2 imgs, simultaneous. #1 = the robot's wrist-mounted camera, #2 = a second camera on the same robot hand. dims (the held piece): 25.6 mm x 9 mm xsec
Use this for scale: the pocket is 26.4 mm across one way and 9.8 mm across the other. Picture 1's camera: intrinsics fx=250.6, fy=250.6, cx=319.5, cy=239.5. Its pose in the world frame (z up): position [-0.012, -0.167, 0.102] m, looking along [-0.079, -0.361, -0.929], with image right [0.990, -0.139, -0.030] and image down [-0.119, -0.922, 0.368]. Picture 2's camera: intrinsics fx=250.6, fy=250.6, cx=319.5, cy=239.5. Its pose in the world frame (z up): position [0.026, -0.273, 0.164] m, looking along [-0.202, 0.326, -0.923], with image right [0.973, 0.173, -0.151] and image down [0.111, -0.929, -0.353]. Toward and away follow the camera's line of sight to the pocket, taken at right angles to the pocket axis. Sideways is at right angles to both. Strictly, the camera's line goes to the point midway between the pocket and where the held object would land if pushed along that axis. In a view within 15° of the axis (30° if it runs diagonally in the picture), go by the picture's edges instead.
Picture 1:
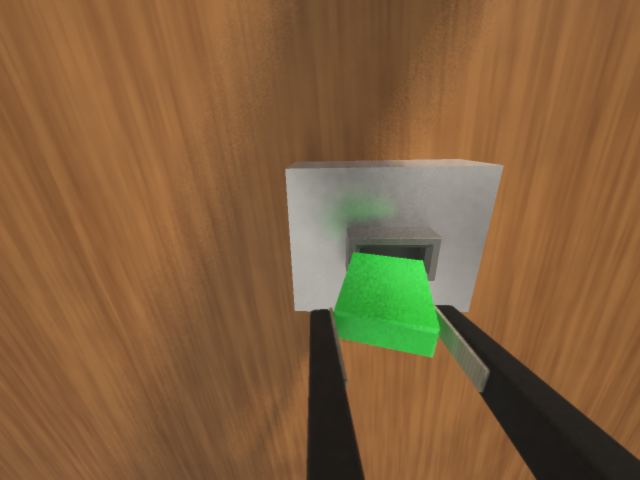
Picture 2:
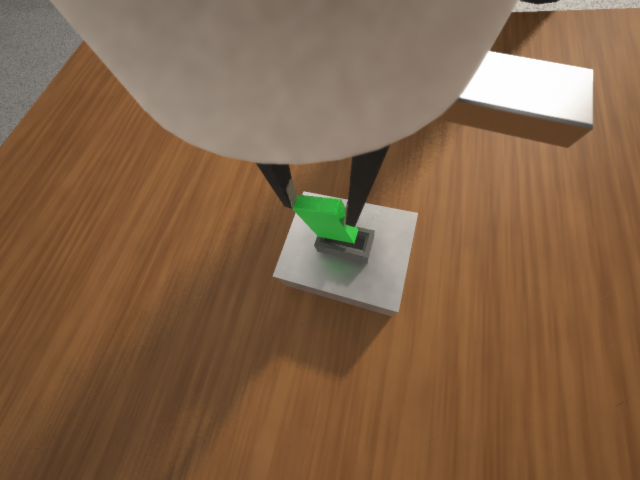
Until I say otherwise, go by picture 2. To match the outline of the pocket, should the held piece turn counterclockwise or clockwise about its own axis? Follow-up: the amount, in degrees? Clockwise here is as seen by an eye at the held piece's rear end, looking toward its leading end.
counterclockwise, 2°
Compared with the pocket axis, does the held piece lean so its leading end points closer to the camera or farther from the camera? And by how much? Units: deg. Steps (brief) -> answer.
Leading end at (337, 233)
30 mm back along its center line: (321, 211)
If it were straight, that would be at (333, 212)
The difference has a component of 4.6 px farther from the camera
At about 1.65 px/mm, that's 4.6 / 1.65 = 2.8 mm
Its rear end leans asin(2.8 / 30) = 5° that way, so its leading end points closer to the camera
Answer: closer, 5°
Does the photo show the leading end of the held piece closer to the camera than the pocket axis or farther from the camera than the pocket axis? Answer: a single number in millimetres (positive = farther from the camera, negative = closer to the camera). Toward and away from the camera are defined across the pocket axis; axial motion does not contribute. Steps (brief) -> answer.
Picture 2: leading end at (337, 233), pocket at (344, 237)
Picture 1: leading end at (385, 265), pocket at (393, 260)
Let g be the gap along the axis, d the offset away from picture 2's camera, and s the offset to the right in picture 2
s ≈ -3.5 mm
In picture 2 it looks 3.1 mm out along the axis: 0.37 g + 0.93 d + 0.03 s = 3.1
In picture 1 it looks 0.5 mm out along the axis: 0.5 g - 0.87 d + 0.06 s = 0.5
Solving: g = 4.4 mm, d = 1.7 mm
Answer: 1.7
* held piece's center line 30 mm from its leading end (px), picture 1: (383, 314)
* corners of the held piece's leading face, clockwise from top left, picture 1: (355, 253), (420, 261), (416, 278), (354, 269)
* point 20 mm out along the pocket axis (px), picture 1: (407, 287)
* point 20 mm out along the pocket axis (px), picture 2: (342, 225)
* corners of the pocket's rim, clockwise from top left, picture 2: (327, 226), (365, 235), (362, 249), (323, 240)
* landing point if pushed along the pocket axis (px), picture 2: (338, 236)
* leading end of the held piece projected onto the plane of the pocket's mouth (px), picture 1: (383, 260)
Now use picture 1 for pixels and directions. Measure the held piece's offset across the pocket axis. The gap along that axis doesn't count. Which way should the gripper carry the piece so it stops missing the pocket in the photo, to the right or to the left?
It should carry it to the right.
